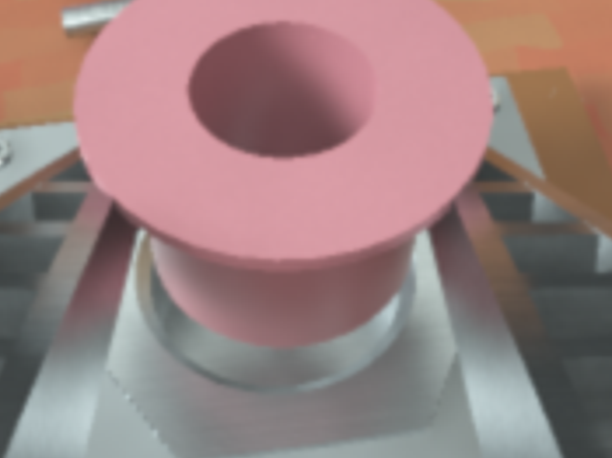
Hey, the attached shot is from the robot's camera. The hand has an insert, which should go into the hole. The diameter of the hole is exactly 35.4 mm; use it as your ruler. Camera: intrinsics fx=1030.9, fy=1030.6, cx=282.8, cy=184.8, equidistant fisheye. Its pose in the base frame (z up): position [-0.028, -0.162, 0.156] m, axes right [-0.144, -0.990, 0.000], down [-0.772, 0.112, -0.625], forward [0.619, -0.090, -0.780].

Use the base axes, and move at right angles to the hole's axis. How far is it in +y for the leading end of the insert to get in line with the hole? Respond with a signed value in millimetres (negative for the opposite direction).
1.1
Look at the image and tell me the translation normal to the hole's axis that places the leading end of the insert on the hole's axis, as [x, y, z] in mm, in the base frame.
[0.1, 1.1, 0.0]
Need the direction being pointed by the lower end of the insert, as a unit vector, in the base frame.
[0.00, 0.00, -1.00]
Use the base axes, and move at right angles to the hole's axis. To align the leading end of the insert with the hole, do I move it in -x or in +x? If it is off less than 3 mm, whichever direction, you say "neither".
neither
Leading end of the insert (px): (283, 233)
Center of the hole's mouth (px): (275, 267)
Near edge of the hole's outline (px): (275, 379)
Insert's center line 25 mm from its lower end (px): (283, 104)
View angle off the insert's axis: 36°
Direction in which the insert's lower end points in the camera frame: [0.00, 0.63, 0.78]
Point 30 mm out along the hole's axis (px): (273, 121)
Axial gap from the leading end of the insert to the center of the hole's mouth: 7.9 mm
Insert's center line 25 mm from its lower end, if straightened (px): (283, 104)
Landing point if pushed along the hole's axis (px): (283, 266)
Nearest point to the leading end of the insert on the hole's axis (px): (275, 233)
